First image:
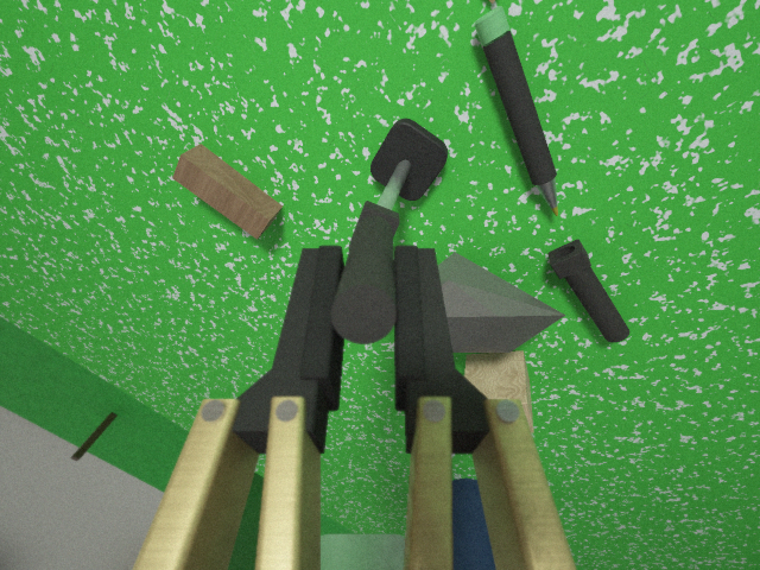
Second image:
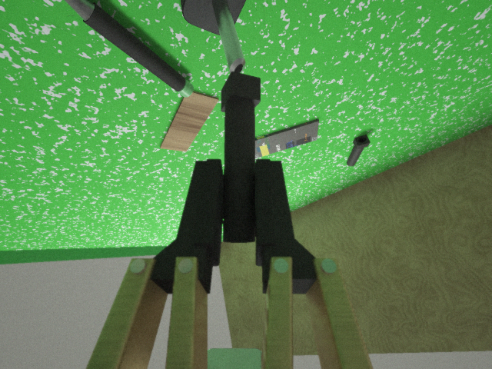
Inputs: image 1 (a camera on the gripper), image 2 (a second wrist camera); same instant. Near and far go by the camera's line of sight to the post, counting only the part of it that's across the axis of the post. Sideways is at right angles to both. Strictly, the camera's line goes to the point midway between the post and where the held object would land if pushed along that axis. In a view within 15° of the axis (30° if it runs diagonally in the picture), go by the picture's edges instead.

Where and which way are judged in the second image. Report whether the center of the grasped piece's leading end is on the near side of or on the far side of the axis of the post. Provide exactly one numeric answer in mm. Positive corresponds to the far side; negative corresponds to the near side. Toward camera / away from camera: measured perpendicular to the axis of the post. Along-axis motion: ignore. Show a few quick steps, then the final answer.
The second image: leading end at (240, 84), post at (238, 70)
The first image: leading end at (374, 227), post at (377, 220)
Let g be the gap along the axis, d the offset away from the second image's camera, and s the offset to the right in the second image
s ≈ -1.0 mm
In the second image it looks 6.5 mm out along the axis: 0.67 g + 0.74 d = 6.5
In the first image it looks 3.1 mm out along the axis: 0.54 g - 0.7 d + 0.47 s = 3.1
Solving: g = 8.3 mm, d = 1.3 mm
Answer: 1.3

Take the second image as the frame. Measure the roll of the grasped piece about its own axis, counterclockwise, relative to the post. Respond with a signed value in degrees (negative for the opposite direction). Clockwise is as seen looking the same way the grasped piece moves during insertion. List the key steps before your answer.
Across its leading end, its midline runs from (225, 81) to (253, 87)
Matched to the post, that would run from (226, 79) to (252, 88)
So it's rolled about 10° counterclockwise
Answer: 10

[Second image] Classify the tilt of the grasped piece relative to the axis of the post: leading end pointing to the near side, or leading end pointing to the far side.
Near side

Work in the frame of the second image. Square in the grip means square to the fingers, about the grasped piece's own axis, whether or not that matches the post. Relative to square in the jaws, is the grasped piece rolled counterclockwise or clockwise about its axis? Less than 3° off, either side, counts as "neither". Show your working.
Across its leading end, its midline runs from (225, 81) to (253, 87)
Square in the fingers, that would run from (225, 84) to (254, 84)
So it's rolled about 22° clockwise
Answer: Clockwise
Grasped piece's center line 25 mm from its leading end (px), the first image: (372, 245)
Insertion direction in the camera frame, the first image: [0.22, -0.63, 0.75]
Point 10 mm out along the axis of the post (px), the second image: (242, 84)
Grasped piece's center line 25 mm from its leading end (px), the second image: (239, 132)
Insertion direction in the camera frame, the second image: [-0.22, -0.90, 0.38]
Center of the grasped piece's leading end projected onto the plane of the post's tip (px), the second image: (236, 72)
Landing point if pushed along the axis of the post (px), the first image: (379, 217)

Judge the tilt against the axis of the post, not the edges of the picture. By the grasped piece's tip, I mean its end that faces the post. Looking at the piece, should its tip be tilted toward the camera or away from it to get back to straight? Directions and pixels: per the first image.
toward

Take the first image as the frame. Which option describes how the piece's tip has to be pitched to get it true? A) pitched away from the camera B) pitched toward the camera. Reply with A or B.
B
